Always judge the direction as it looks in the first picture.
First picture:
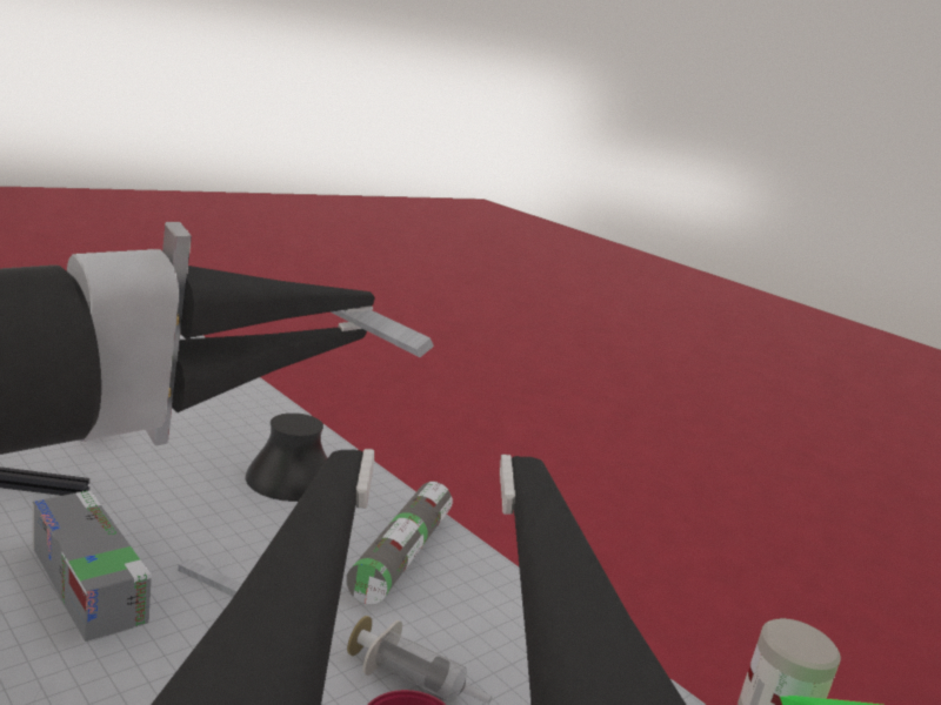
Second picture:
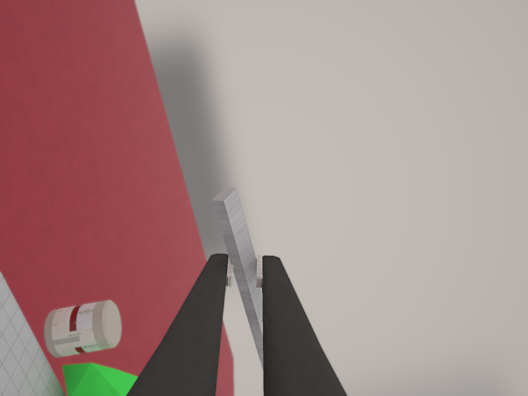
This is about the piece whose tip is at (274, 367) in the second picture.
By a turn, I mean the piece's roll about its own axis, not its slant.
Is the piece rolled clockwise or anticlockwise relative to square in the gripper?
anticlockwise
